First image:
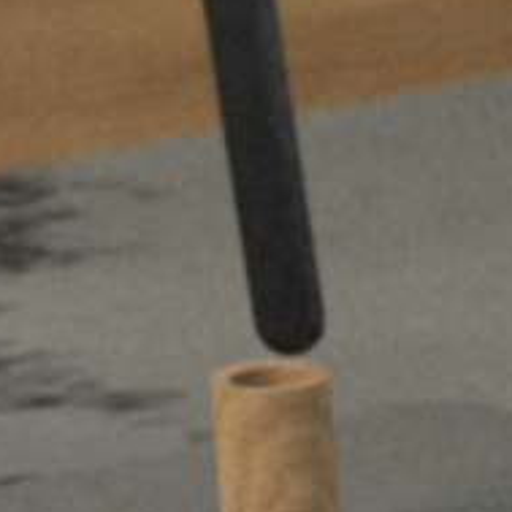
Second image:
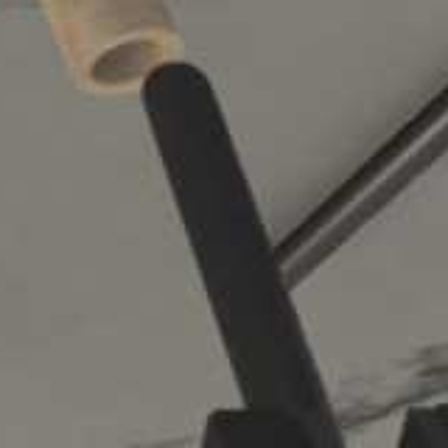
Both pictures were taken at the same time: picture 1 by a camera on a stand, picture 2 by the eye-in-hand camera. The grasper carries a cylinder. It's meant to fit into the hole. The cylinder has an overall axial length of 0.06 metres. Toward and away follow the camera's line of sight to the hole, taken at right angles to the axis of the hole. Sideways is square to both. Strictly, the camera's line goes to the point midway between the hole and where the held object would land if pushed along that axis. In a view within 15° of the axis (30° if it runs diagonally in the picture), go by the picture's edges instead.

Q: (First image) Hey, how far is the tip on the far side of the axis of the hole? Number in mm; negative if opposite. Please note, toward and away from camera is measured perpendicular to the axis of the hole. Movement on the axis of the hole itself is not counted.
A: 2
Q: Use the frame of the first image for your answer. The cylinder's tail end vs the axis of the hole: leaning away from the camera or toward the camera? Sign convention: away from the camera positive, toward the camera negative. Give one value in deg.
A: -3.6
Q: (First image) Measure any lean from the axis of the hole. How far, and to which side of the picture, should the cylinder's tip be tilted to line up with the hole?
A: 4.4° to the left
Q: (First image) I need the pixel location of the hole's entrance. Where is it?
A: [270, 375]
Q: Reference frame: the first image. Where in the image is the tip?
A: [294, 353]
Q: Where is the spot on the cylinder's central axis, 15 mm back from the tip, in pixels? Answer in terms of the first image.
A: [267, 179]
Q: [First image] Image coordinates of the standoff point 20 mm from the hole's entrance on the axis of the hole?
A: [251, 135]
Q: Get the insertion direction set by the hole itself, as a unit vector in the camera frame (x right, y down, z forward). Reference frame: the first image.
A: [0.08, 0.99, 0.07]
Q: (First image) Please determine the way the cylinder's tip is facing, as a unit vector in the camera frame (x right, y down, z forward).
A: [0.16, 0.98, 0.13]
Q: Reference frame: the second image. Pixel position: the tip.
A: [167, 67]
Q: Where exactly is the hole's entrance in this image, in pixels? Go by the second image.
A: [129, 63]
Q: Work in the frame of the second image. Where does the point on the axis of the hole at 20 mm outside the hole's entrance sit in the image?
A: [224, 268]
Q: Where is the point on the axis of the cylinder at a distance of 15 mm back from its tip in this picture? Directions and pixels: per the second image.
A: [221, 221]
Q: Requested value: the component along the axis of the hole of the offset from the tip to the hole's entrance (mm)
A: 1
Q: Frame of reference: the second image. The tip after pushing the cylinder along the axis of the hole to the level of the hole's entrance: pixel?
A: [162, 56]
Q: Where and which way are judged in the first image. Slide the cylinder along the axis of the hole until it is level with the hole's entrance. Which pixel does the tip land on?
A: [296, 367]
